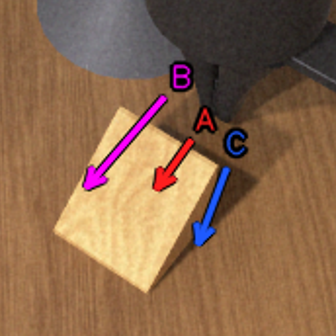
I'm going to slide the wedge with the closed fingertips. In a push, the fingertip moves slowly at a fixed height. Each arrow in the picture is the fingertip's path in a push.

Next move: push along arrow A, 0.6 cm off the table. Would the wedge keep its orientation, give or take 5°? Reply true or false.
true
